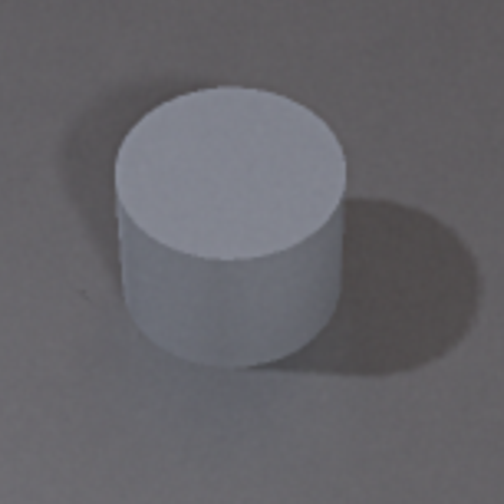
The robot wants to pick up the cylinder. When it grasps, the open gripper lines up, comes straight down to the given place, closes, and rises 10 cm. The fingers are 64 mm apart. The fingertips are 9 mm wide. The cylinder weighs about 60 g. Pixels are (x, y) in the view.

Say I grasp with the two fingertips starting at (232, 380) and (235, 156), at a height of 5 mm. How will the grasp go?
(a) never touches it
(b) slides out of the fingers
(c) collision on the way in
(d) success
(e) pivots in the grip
d
